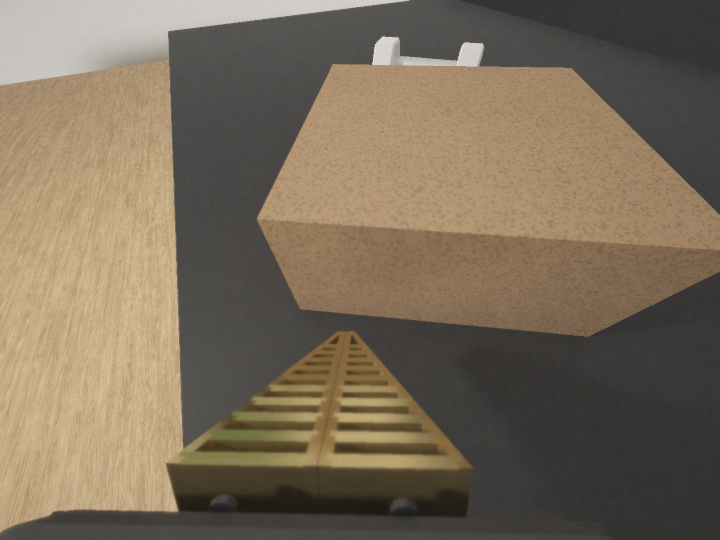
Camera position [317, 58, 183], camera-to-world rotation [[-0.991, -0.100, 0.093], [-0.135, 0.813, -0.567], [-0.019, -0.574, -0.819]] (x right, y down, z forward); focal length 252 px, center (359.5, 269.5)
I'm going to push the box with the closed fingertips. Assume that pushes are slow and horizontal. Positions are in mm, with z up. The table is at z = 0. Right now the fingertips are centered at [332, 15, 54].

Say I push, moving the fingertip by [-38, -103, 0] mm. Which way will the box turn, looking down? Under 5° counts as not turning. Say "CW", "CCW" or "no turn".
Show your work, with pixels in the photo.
The push goes from [346, 343] to [420, 213].
In the photo, it goes mostly up.
The center of mass is at [443, 181]. Projected to the push's height, it's at [444, 176].
The push's line passes through the center of mass.
Pushing up, through the center of mass, slides it with almost no turn.
Answer: no turn
